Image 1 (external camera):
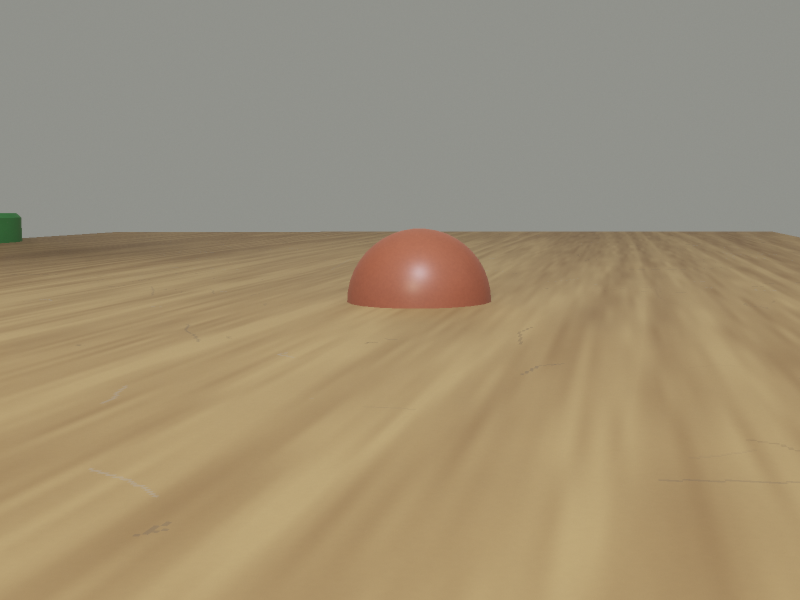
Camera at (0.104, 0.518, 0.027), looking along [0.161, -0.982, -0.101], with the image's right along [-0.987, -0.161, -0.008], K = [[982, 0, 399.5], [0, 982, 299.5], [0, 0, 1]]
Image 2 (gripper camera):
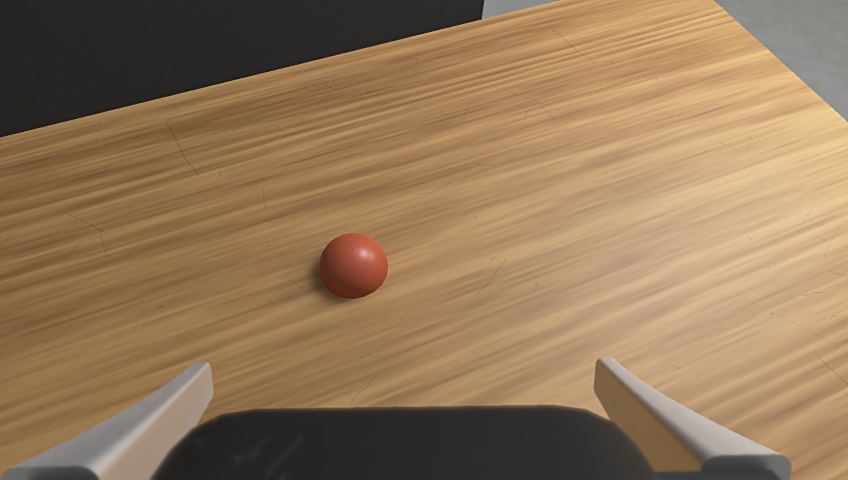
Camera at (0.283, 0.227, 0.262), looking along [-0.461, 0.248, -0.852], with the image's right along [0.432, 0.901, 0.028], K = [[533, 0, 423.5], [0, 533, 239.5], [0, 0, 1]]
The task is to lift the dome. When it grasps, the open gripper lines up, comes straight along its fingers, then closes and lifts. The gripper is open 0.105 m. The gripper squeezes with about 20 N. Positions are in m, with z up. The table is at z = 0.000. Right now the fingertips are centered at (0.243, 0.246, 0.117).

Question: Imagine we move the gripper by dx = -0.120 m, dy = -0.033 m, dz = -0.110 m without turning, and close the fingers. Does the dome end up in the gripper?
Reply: No.
